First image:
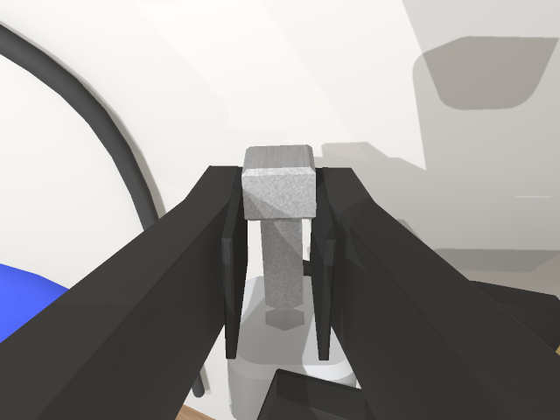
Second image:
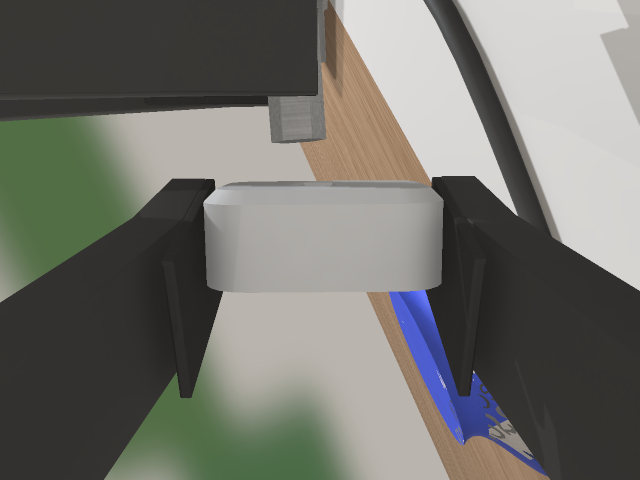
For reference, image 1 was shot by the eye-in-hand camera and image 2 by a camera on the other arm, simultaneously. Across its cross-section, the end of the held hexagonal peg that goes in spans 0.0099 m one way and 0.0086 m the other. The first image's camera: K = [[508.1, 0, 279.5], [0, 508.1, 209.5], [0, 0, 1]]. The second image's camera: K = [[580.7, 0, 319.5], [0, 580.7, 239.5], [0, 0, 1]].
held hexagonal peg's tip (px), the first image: (284, 297)
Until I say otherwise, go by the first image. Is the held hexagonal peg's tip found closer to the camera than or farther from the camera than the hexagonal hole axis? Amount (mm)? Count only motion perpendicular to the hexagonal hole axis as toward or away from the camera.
closer, 3 mm
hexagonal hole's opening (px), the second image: (318, 184)
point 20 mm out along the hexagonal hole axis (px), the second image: (316, 70)
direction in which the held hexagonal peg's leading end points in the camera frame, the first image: [0.04, 0.88, 0.46]
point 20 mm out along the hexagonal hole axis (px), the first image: (286, 243)
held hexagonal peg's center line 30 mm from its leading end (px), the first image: (279, 177)
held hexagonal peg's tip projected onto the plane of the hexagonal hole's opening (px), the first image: (284, 325)
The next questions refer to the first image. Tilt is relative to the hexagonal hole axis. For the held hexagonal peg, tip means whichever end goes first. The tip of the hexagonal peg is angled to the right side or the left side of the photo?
It is angled to the right side.
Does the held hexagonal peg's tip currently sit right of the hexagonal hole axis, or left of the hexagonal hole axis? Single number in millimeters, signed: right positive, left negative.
0
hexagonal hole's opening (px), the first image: (284, 316)
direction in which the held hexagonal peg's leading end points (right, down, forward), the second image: [0.07, 0.99, 0.10]
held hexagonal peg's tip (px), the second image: (298, 141)
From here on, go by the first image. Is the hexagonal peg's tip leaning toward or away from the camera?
It's leaning away from the camera.
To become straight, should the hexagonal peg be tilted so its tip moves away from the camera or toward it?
It should be tilted so its tip moves toward the camera.
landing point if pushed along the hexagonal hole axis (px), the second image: (299, 184)
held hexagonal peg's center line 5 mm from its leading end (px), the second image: (296, 112)
